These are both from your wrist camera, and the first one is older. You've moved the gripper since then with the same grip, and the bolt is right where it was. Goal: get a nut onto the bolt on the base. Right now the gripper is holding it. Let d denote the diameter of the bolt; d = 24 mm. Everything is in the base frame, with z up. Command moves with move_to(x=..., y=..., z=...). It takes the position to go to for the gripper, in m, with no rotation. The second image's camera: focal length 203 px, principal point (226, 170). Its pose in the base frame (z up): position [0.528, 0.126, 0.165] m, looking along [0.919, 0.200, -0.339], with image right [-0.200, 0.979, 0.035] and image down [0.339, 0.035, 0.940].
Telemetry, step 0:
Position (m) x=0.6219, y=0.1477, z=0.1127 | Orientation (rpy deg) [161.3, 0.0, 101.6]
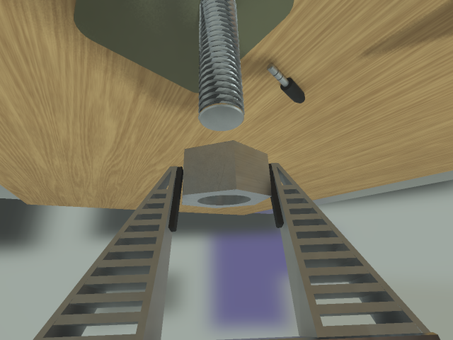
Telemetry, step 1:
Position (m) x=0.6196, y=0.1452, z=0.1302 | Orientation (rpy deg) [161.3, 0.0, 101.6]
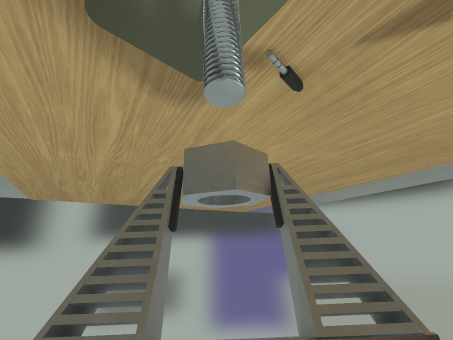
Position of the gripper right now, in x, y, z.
x=0.6196, y=0.1452, z=0.1302
